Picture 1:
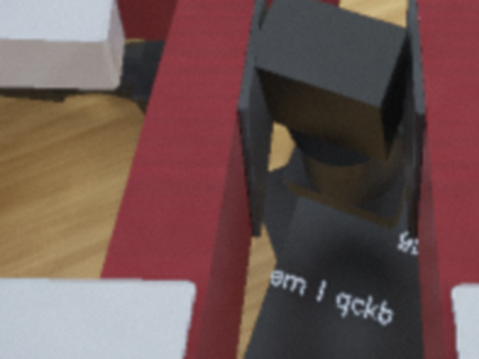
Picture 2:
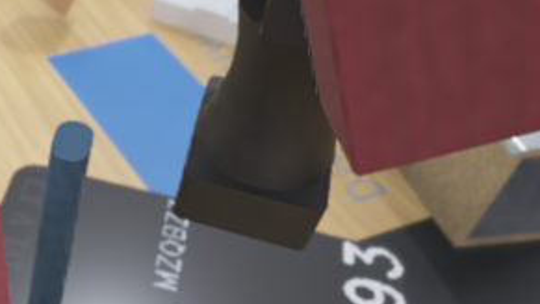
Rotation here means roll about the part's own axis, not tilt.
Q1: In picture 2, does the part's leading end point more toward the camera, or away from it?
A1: Away

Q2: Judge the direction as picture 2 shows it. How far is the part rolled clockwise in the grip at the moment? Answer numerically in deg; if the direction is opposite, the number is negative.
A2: 20

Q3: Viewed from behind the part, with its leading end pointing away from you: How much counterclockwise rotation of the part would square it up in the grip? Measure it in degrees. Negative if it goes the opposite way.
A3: 20

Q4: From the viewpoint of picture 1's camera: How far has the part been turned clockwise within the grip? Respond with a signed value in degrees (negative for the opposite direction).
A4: 20

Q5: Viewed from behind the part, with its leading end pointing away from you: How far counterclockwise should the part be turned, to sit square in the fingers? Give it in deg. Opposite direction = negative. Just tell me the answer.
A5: 20
